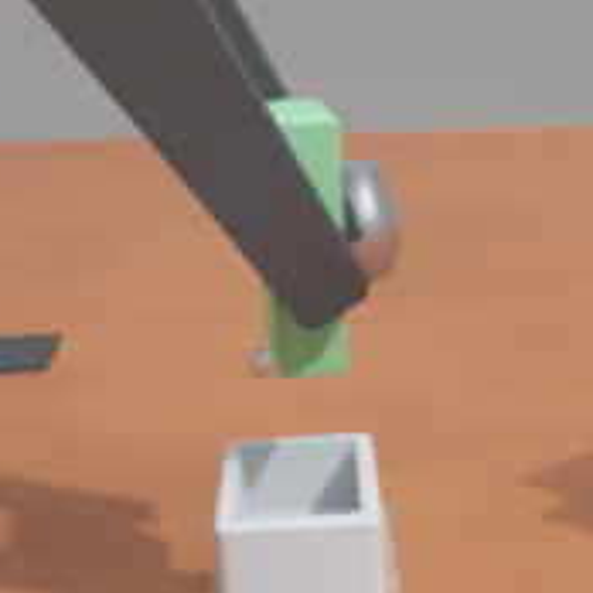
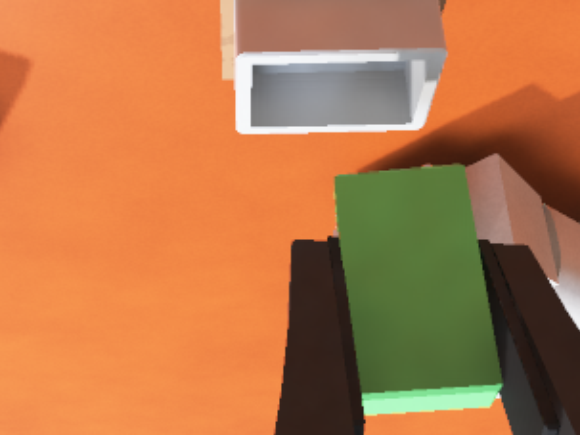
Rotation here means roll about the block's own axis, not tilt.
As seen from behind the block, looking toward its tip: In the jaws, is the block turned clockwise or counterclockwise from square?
counterclockwise

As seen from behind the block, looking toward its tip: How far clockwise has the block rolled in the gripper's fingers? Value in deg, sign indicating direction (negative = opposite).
-6

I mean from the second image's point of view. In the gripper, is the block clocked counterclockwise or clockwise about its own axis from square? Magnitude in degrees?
counterclockwise, 6°
